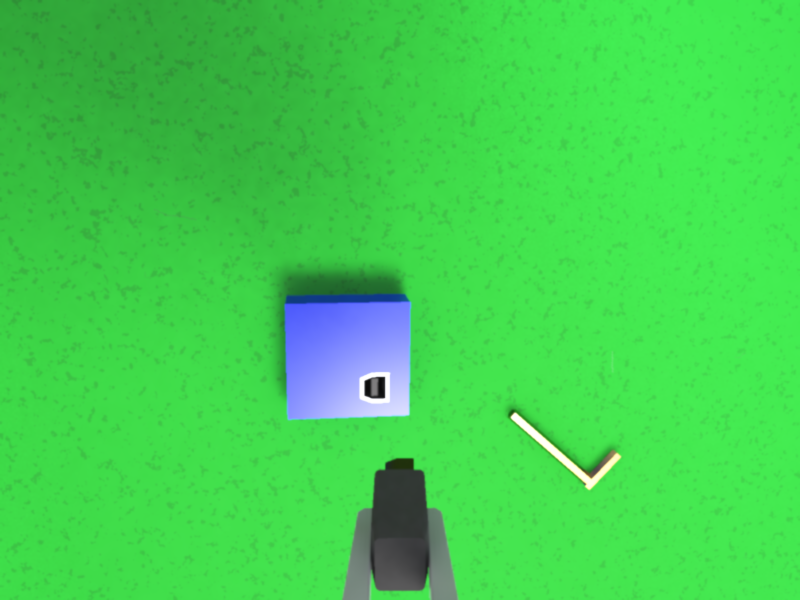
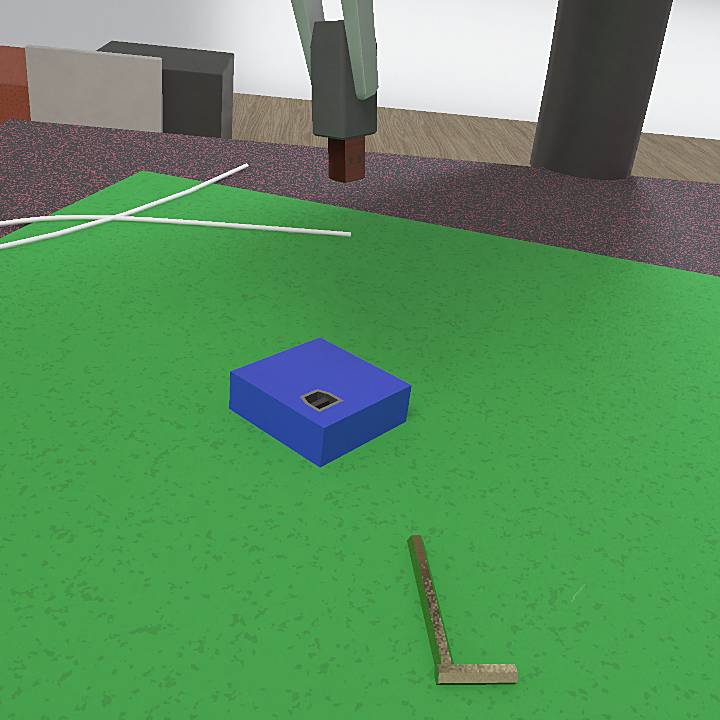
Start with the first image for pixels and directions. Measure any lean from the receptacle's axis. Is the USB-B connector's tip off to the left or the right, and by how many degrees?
The right, 7°
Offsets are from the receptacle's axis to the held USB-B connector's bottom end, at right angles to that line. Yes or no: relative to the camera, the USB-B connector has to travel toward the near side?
No
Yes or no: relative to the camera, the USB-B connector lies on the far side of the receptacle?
No
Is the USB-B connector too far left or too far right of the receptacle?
right
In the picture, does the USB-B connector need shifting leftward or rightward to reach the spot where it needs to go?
It needs shifting leftward.
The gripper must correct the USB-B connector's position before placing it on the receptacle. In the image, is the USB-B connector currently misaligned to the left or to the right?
To the right
